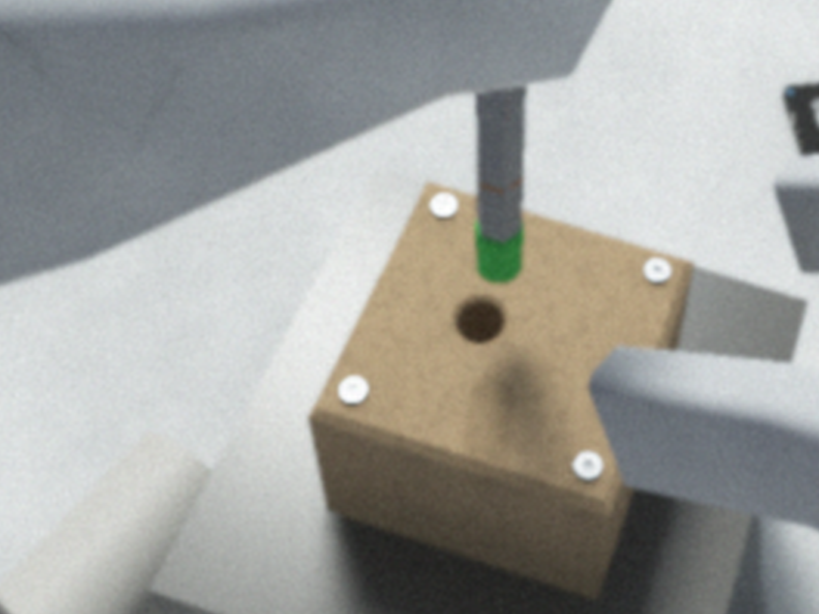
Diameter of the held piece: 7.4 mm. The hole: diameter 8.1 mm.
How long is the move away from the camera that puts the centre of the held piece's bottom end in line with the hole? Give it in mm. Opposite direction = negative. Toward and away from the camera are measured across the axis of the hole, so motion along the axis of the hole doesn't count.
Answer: -0.1
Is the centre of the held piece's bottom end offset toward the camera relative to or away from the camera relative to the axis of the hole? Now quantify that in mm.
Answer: 0.1 mm away
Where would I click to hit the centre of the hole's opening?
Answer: [480, 319]
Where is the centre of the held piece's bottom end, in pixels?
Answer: [499, 267]
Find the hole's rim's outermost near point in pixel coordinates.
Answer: [480, 341]
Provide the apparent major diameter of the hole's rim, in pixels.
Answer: 49
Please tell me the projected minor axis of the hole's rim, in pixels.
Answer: 43
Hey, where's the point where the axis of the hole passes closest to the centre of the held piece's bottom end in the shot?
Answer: [479, 268]
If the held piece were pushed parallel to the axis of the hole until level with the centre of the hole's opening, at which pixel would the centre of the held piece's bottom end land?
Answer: [498, 318]
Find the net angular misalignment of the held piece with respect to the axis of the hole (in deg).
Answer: 0
